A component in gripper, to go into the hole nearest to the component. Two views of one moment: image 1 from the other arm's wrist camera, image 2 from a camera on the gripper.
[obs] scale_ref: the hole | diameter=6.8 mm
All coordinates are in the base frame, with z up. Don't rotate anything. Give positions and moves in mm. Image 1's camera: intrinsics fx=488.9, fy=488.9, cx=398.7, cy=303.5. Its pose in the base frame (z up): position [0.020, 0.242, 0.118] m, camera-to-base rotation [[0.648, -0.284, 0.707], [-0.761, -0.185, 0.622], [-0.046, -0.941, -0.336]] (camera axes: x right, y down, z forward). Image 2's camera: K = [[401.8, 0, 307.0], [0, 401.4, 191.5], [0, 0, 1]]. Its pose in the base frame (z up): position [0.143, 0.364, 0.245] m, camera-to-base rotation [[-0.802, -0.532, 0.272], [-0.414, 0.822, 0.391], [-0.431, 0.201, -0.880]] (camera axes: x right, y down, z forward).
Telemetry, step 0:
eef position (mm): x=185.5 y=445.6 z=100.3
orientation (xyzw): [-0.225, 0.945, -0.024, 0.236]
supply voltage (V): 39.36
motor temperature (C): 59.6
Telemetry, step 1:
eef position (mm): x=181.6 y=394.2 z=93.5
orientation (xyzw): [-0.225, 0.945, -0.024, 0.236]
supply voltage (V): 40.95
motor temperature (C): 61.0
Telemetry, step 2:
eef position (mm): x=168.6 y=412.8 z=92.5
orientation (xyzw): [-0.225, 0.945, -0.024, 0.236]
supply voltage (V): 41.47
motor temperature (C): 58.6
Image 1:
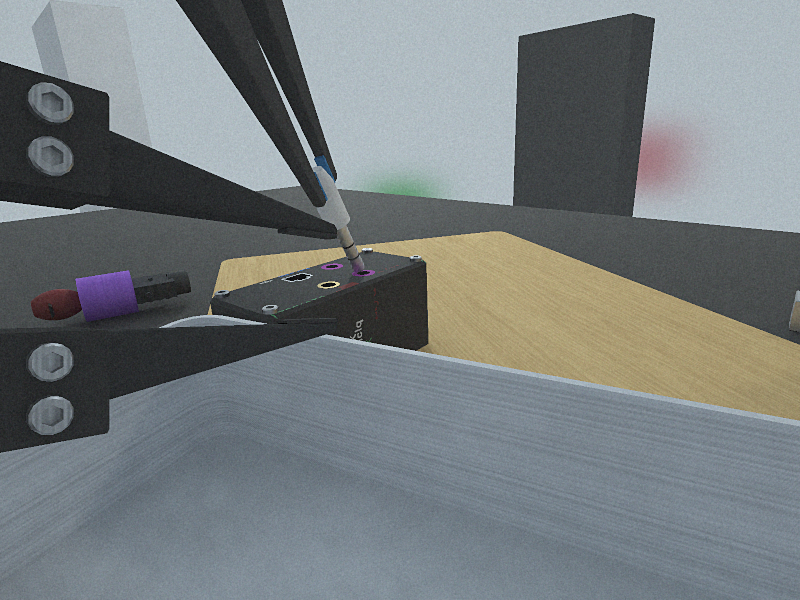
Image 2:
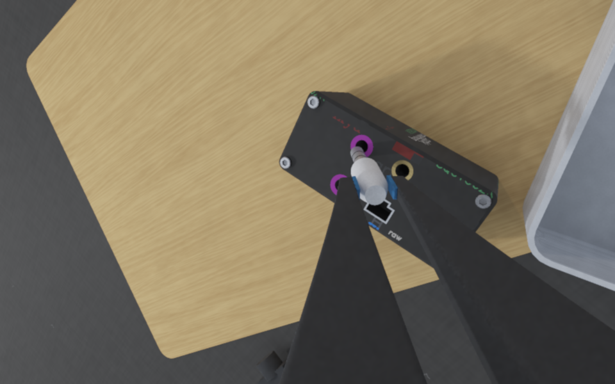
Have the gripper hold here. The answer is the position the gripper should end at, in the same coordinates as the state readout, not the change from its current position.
x=168.6 y=412.8 z=92.5
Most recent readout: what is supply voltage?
41.47 V
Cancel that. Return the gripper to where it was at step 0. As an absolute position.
x=185.5 y=445.6 z=100.3
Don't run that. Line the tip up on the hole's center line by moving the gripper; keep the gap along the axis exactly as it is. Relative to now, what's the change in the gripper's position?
x=-0.8 y=-3.4 z=0.0
